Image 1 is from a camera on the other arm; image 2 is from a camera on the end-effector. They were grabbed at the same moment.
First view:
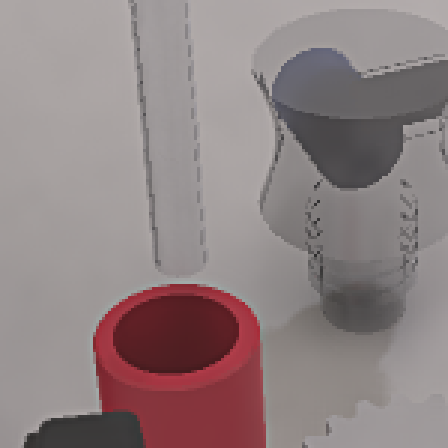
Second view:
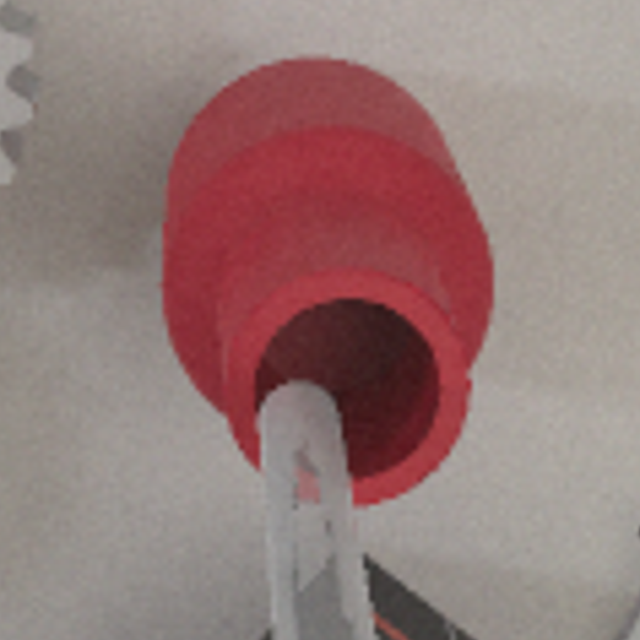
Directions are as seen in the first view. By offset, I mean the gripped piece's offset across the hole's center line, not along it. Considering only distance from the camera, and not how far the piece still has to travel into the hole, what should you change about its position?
Move it closer to the camera
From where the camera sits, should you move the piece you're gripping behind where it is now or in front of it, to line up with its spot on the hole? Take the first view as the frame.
In front
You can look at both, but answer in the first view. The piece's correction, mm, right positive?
-1.3 mm
